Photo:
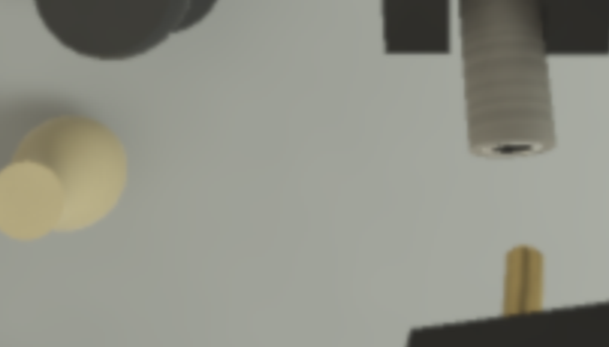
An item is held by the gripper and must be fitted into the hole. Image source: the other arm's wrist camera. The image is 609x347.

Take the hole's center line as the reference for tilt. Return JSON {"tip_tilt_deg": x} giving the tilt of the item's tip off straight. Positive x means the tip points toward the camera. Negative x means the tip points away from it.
{"tip_tilt_deg": -18}
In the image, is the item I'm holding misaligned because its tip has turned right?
Yes
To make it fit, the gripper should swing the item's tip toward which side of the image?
Left
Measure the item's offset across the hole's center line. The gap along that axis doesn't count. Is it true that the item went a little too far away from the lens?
Yes
